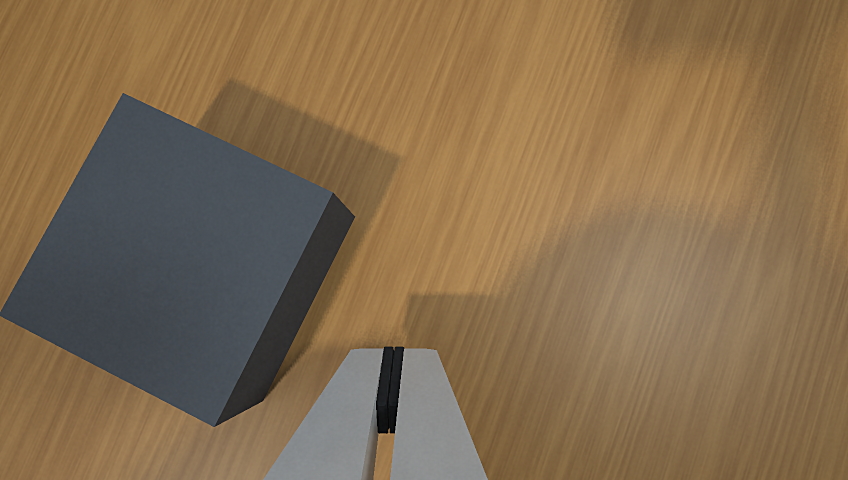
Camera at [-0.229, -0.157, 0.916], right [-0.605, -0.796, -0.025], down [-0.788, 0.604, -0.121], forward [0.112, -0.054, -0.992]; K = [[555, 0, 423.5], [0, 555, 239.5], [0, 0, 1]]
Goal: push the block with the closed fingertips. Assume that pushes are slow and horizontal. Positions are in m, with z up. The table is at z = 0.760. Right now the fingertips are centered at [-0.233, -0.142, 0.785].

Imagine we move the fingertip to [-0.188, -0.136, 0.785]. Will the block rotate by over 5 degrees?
Yes
